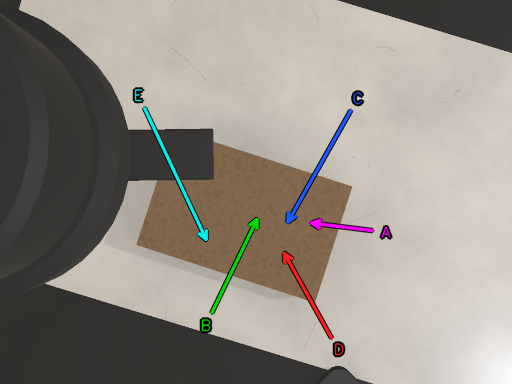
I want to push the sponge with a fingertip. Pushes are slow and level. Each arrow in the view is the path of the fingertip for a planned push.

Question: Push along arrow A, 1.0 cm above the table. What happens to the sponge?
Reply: It slides along with almost no turn.

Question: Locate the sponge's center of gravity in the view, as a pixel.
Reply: [244, 215]
